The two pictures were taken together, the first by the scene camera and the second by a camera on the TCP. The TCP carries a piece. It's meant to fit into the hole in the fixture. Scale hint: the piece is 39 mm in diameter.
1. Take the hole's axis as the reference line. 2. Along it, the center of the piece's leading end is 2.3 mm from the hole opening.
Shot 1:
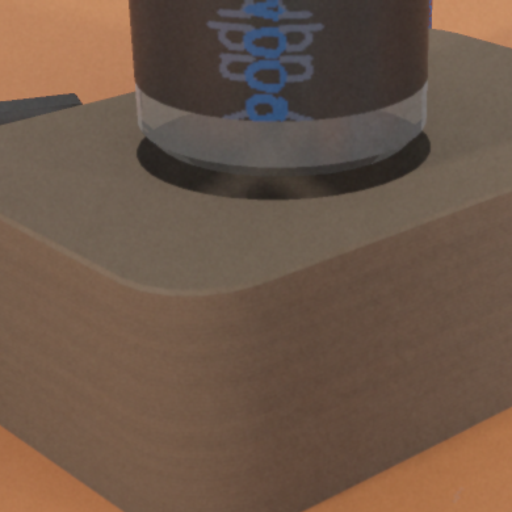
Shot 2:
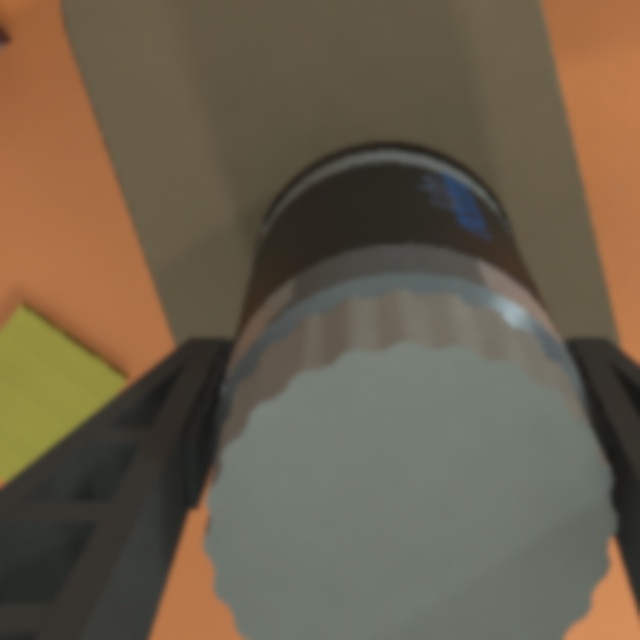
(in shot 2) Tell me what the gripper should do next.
It's lined up and straight, so slide it straight in.
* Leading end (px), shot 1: x=283, y=129
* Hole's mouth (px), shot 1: x=284, y=145
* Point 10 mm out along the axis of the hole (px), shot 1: x=281, y=74
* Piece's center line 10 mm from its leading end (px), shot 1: x=281, y=57
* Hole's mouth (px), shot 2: x=386, y=269
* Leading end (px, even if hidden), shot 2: x=385, y=274
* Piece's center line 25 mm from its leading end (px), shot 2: x=392, y=344
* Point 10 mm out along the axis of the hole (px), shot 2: x=387, y=294
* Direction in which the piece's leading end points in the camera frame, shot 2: [-0.05, -0.24, 0.97]
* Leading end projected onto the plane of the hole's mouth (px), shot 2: x=385, y=269
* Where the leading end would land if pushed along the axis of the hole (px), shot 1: x=284, y=145
